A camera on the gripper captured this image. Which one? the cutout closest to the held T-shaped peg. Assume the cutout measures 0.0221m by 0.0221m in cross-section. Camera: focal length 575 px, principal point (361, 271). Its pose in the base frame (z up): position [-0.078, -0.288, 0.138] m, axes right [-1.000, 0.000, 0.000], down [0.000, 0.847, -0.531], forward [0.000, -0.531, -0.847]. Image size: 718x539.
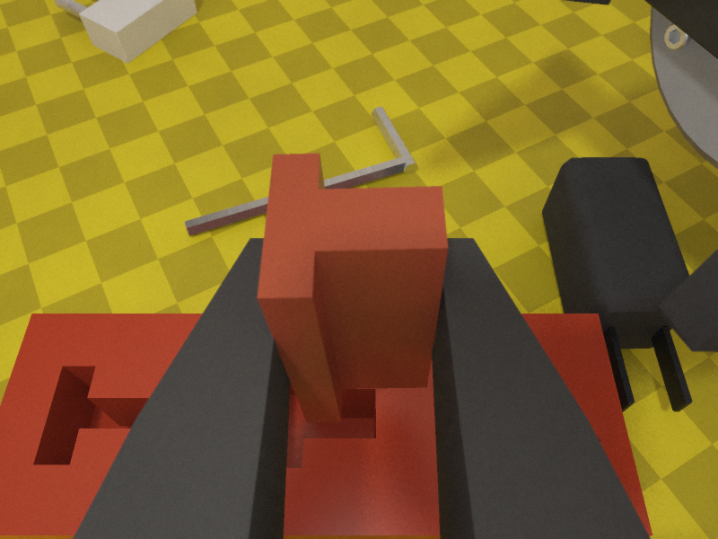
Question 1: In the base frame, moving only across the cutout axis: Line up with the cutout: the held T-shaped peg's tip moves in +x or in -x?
+x
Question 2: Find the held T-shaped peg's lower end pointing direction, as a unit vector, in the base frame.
[-0.04, 0.00, -1.00]
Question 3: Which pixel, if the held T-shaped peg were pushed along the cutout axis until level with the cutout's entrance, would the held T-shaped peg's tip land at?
(366, 404)
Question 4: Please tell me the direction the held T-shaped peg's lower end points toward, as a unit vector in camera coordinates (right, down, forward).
[0.04, 0.53, 0.85]
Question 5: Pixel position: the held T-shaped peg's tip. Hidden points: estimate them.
(367, 364)
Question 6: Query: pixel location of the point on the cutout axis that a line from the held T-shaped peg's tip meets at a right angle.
(315, 373)
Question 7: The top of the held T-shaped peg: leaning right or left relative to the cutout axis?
Left
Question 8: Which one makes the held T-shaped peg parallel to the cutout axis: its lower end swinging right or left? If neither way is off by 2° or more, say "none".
Left
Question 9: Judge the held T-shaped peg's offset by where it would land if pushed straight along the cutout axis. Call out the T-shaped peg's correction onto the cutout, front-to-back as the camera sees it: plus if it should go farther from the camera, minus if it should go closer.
-0.9 mm
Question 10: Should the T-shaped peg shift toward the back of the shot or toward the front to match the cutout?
Toward the front
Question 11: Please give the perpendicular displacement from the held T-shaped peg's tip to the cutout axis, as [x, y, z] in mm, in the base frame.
[9.1, 1.8, 0.0]
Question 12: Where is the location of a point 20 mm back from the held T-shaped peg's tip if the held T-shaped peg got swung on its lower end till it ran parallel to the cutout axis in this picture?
(368, 311)
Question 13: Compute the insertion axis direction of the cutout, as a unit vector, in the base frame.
[0.00, 0.00, -1.00]
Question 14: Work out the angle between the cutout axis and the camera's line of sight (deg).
19
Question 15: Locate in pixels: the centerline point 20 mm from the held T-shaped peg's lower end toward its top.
(362, 311)
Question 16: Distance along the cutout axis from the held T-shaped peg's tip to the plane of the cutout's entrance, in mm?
21.2 mm
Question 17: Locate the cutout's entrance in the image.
(322, 413)
